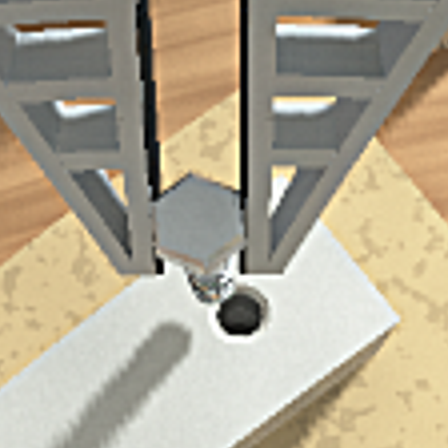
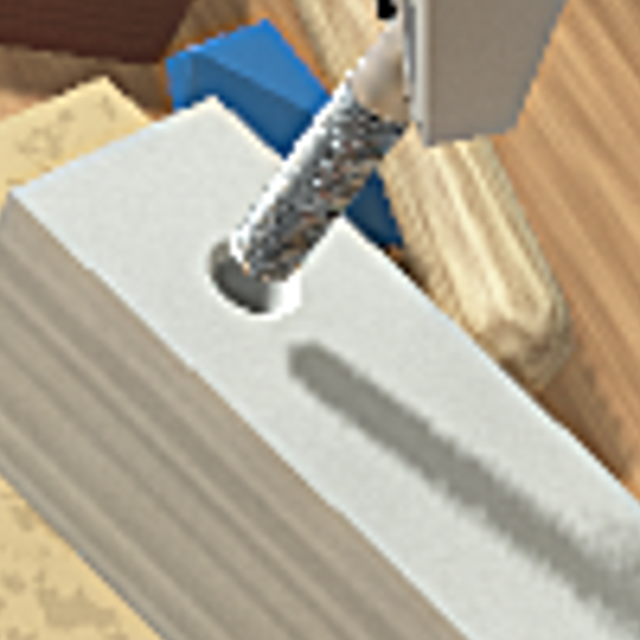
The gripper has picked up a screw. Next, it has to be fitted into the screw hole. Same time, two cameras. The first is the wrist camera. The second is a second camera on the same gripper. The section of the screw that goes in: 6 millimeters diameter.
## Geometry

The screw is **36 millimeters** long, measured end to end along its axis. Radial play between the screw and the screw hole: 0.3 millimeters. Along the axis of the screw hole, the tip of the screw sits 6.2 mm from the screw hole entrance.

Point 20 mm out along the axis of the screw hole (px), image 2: [364, 109]
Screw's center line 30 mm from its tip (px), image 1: [200, 232]
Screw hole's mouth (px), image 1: [239, 313]
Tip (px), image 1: [212, 284]
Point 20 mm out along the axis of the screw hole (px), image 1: [240, 279]
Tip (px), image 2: [262, 255]
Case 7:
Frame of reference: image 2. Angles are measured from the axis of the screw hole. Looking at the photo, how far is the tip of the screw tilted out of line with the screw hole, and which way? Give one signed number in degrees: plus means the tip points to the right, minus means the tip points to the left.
-3°
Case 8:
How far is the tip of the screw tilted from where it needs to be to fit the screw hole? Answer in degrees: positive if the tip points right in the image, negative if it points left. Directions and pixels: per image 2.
-3°
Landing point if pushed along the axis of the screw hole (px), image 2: [231, 304]
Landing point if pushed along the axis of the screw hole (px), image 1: [213, 294]
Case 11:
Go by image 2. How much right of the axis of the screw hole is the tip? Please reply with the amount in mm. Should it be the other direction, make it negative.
0
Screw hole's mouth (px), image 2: [254, 277]
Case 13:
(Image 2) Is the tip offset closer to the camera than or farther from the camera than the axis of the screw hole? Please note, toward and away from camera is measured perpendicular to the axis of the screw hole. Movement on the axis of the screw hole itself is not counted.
Closer
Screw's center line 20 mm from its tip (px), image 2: [392, 85]
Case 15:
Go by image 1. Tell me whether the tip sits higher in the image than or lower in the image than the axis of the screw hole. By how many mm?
Higher, 3 mm
